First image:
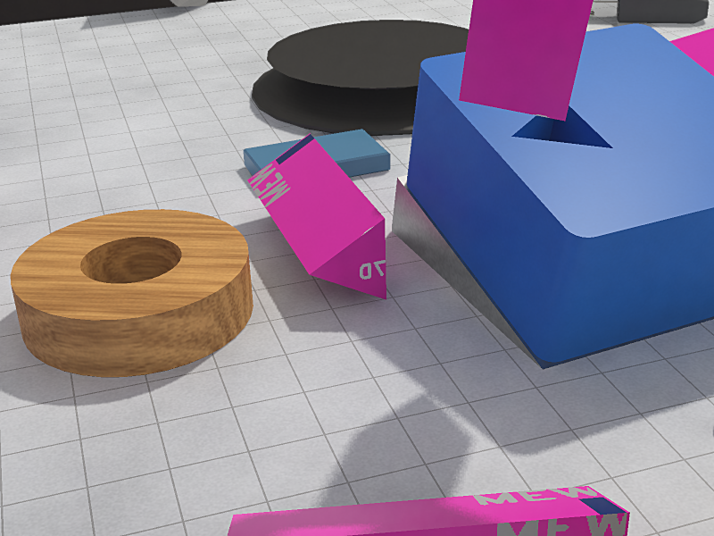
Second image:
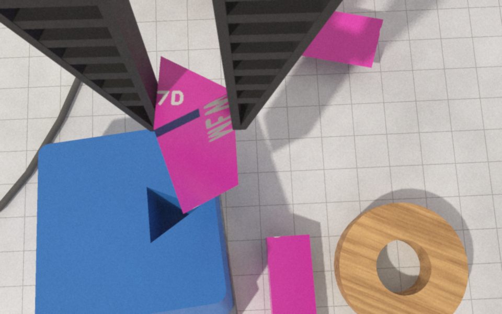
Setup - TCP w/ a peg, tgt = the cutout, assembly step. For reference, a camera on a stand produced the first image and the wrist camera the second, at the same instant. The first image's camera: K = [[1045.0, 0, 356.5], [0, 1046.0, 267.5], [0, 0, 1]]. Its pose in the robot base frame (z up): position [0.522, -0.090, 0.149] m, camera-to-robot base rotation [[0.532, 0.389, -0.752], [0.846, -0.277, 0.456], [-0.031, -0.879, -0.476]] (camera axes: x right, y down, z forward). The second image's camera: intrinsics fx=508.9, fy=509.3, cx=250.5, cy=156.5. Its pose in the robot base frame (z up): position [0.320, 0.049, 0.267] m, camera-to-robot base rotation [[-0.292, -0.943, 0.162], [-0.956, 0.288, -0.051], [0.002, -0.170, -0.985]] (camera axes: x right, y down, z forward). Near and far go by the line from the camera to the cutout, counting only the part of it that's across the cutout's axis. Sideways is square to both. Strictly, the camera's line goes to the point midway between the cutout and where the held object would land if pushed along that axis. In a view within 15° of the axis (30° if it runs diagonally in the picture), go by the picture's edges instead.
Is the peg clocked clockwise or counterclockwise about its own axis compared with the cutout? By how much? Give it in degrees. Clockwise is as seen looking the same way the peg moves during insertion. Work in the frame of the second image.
8 degrees clockwise
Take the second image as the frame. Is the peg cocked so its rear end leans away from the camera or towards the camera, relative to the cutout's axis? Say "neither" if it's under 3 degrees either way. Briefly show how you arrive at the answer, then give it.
Leading end at (202, 184)
50 mm back along its center line: (188, 118)
If it were straight, that would be at (182, 126)
The difference has a component of 4.8 px away from the camera
At about 2.95 px/mm, that's 4.8 / 2.95 = 1.6 mm
Its rear end leans asin(1.6 / 50) = 2° that way, so its leading end points towards the camera
Final answer: neither
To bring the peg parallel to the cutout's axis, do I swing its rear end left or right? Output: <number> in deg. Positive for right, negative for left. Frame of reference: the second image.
-3
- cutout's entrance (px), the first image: (561, 126)
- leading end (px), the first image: (516, 93)
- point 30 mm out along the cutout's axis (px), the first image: (587, 14)
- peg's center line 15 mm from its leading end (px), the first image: (526, 36)
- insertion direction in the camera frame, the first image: [-0.07, 0.75, 0.66]
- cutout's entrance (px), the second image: (165, 211)
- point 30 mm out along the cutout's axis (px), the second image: (149, 186)
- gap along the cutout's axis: 14.8 mm
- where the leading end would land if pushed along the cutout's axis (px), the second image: (207, 197)
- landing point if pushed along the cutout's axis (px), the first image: (505, 147)
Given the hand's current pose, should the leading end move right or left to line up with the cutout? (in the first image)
right
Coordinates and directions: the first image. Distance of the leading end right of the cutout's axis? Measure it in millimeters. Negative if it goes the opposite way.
-11.9
